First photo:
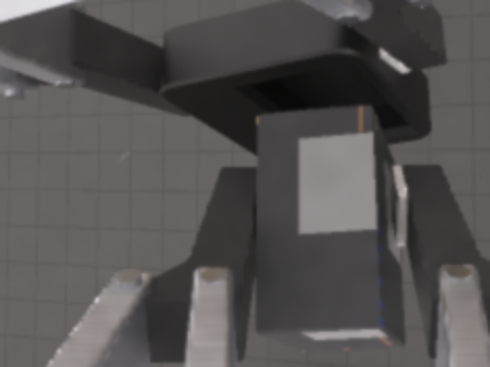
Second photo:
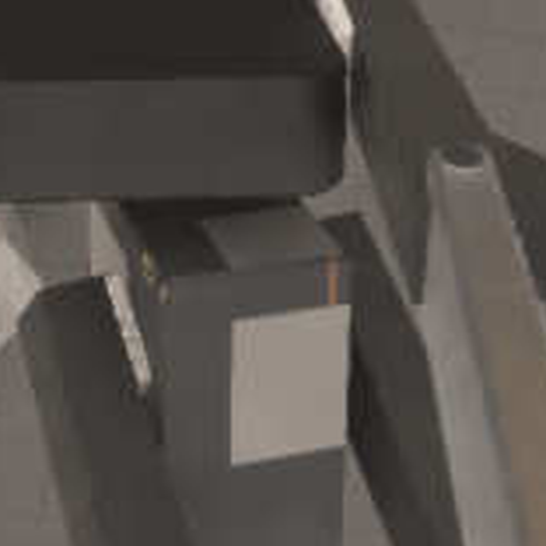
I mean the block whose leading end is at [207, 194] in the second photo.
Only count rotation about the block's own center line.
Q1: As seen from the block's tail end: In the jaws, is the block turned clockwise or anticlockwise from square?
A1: anticlockwise

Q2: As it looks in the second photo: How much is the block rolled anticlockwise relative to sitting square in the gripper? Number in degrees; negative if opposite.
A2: -12

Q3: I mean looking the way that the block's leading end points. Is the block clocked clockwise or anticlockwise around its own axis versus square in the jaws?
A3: anticlockwise

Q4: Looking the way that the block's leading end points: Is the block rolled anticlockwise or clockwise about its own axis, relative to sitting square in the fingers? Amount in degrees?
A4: 12° anticlockwise
